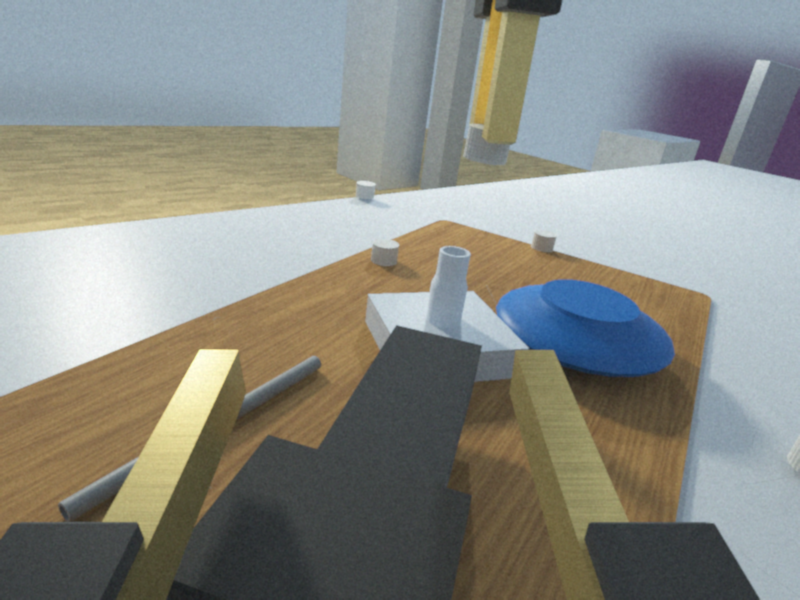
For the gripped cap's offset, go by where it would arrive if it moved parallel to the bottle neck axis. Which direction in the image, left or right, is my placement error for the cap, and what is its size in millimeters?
Right, 6.2 mm

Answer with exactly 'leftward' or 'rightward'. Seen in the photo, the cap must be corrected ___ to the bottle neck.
leftward

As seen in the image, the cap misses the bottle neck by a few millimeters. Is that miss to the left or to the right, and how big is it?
To the right, 6.2 mm
